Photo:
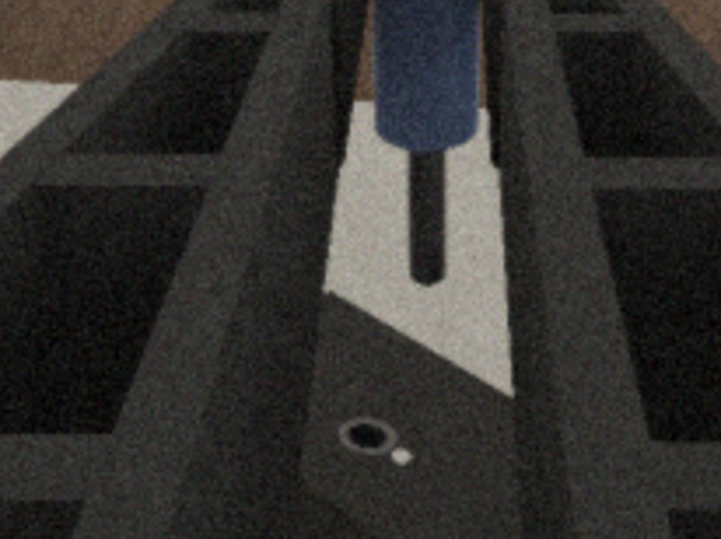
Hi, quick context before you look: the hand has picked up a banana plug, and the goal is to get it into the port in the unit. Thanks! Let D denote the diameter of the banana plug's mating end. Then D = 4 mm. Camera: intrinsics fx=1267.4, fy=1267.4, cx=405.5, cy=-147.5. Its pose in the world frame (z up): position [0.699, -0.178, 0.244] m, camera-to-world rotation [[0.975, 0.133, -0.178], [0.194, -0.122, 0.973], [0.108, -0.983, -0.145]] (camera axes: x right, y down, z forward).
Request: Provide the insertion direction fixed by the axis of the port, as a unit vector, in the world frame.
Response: [0.00, 0.00, -1.00]

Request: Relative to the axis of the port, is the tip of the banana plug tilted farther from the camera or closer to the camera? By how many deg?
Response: Farther, 9°

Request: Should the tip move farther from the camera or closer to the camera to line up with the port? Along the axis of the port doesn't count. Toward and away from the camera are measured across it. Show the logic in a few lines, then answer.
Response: Tip at (427, 278), port at (367, 436)
Gap along the axis ≈ 20.8 mm
Pushed straight in, it lands at (406, 458)
Its miss has a component of 16.8 px closer to the camera
Scale that way ≈ 5.59 px/mm
Offset = 16.8 / 5.59 = 3.0 mm
Answer: Farther

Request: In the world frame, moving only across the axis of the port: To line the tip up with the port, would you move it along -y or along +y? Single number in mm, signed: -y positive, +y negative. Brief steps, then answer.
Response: Move right ≈ -4.5 mm, along [0.99, 0.14, 0.00]
Move farther from the camera ≈ 3.0 mm, along [-0.14, 0.99, 0.00]
y: -4.5 × 0.14 + 3.0 × 0.99 = 2.3 mm
Answer: -2.3

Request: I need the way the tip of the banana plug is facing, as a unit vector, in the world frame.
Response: [0.09, 0.17, -0.98]

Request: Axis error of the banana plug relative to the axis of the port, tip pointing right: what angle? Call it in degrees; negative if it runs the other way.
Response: 6

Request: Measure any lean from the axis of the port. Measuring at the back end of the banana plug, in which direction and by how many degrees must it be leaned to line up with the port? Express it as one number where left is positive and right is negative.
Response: -6°

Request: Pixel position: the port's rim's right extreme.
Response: (387, 439)

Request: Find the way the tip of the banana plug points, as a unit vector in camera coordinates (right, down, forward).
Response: [0.01, 0.96, 0.29]

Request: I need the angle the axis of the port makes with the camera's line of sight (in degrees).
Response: 57°

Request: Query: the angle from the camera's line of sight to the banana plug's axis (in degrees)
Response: 54°

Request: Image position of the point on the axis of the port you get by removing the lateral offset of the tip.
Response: (387, 259)

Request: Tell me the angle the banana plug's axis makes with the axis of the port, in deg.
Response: 11°
